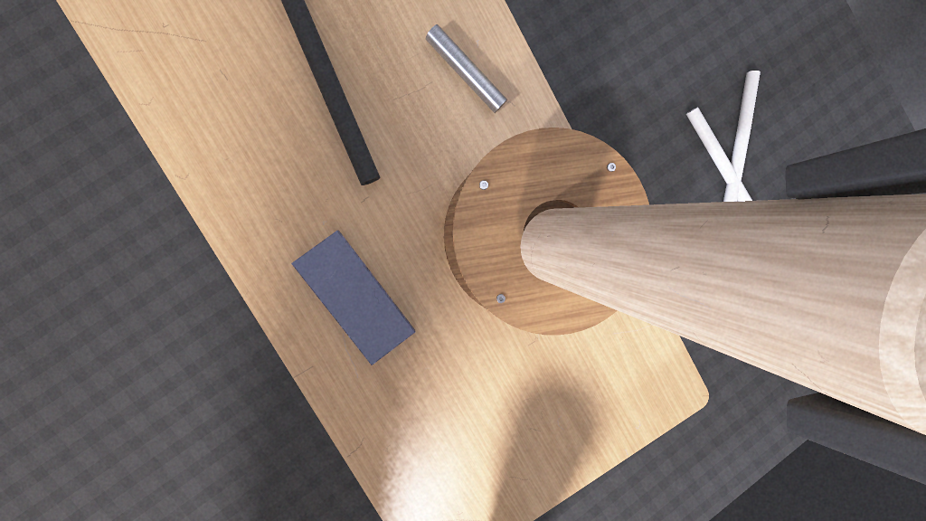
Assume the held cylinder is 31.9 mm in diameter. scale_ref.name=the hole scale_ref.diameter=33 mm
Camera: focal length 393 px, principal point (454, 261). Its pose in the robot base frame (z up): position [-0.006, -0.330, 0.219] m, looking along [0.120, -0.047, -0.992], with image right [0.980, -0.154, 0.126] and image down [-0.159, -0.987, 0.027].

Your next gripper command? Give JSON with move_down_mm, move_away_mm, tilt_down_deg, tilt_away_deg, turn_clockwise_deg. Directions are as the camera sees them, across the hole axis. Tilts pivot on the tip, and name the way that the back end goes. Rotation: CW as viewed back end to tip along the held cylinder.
{"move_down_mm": -4.2, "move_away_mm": 5.9, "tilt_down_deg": -5, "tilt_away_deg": -3, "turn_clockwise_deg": 0}
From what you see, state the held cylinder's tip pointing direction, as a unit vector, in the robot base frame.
[-0.04, 0.10, -0.99]
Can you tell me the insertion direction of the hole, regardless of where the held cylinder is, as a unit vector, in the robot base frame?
[0.00, 0.00, -1.00]
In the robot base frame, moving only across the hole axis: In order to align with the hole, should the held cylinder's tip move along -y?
no
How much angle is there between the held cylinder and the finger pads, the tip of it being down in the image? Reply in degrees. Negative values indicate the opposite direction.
-8
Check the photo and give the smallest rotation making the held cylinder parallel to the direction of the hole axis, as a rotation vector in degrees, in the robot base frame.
[-6, -2, 0]
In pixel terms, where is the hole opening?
(557, 235)
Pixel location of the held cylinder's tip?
(553, 245)
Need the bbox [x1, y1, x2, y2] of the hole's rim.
[523, 199, 591, 271]
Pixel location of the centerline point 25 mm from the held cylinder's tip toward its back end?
(582, 250)
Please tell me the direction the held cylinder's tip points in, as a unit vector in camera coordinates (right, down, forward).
[-0.18, -0.12, 0.98]
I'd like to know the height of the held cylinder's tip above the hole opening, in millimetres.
9.2
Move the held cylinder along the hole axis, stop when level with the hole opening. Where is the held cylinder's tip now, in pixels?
(546, 245)
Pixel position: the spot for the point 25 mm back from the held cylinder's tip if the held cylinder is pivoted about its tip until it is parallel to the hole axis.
(578, 244)
